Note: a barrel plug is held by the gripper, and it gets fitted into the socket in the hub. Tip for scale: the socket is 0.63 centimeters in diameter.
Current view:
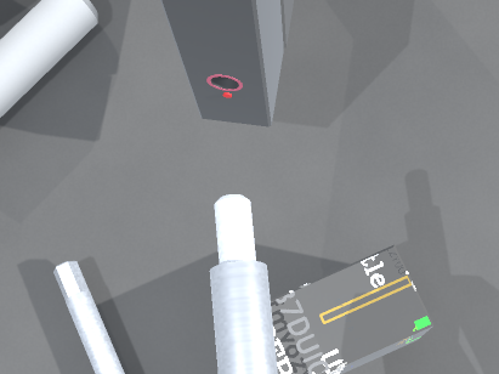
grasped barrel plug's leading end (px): (231, 198)
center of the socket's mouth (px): (224, 83)
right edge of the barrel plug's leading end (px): (244, 197)
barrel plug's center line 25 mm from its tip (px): (246, 362)
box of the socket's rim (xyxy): [210, 76, 239, 89]
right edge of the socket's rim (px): (239, 85)
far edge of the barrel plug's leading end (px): (231, 202)
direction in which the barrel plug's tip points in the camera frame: [-0.09, -0.97, 0.23]
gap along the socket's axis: 38.3 mm
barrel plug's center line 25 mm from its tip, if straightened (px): (204, 362)
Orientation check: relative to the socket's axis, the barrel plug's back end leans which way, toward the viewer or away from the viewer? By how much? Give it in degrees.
toward, 5°
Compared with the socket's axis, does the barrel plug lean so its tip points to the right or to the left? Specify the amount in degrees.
left, 14°
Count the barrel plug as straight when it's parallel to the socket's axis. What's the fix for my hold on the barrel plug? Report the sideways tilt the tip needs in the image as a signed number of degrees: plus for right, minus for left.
14°
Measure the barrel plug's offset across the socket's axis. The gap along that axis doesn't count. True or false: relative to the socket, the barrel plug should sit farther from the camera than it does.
True
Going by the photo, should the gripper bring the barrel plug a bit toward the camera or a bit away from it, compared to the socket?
A bit away from the camera, 47.4 mm.
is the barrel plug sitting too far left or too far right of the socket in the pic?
too far right
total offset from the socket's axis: 47.7 mm
